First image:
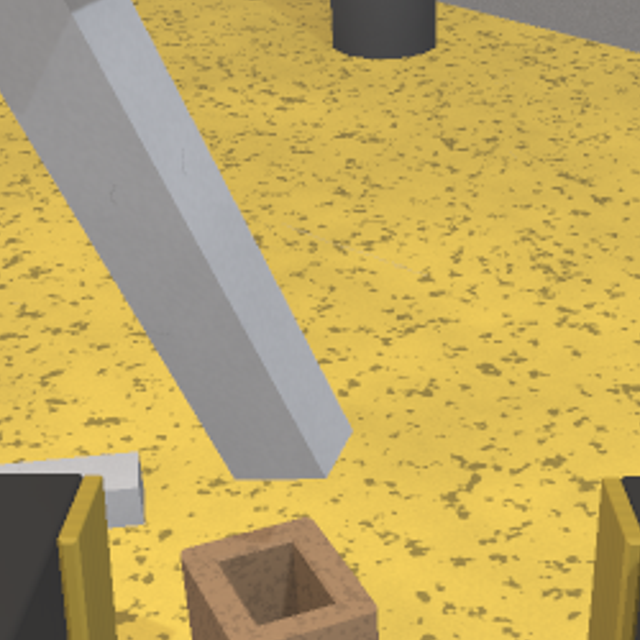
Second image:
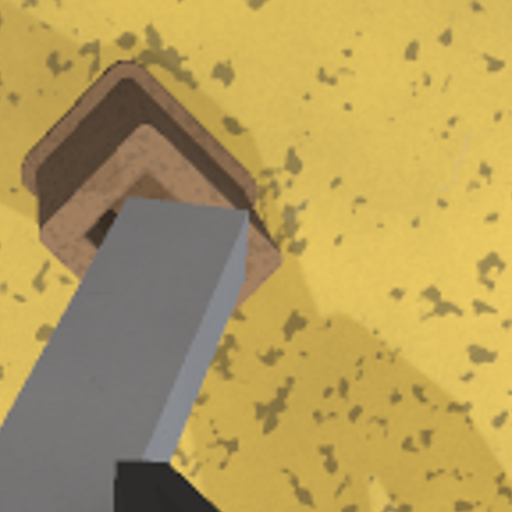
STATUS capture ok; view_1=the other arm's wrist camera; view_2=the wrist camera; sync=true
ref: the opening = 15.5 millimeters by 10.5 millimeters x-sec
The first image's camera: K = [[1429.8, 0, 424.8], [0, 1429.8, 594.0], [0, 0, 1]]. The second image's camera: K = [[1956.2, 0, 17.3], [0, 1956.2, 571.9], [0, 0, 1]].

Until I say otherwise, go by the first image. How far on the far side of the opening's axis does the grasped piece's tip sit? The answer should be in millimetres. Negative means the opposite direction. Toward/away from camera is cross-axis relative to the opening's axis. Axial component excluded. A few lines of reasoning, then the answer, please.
The first image: tip at [293, 455], opening at [275, 579]
The second image: tip at [186, 238], opening at [161, 248]
Let g be the gap along the axis, d the offset away from the first image's camera, and s the offset to the right in the first image
s ≈ 3.6 mm
In the first image it looks 15.1 mm out along the axis: 0.81 g + 0.58 d - 0.01 s = 15.1
In the second image it looks -0.1 mm out along the axis: 0.22 g - 0.96 d - 0.16 s = -0.1
Solving: g = 16.4 mm, d = 3.3 mm
Answer: 3.3
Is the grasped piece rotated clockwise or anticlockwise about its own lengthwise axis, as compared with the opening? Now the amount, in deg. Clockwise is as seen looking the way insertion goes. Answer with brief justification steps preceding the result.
Across its tip, its midline runs from [249, 457] to [339, 454]
Matched to the opening, that would run from [275, 432] to [313, 480]
So it's rolled about 42° anticlockwise
Answer: Anticlockwise, 42°
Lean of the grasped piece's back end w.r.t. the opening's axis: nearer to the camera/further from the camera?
Nearer
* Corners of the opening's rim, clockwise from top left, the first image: [218, 558], [292, 539], [336, 601], [258, 623]
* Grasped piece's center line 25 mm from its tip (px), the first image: [202, 293]
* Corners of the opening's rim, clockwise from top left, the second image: [146, 171], [237, 260], [175, 322], [84, 235]
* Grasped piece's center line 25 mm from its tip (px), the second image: [136, 344]
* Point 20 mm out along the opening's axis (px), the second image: [173, 285]
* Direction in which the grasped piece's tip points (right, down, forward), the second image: [0.27, -0.56, 0.78]
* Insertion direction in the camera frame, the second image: [0.00, -0.36, 0.93]
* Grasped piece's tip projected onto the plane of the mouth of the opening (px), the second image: [175, 210]
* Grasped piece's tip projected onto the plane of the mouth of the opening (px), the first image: [302, 563]
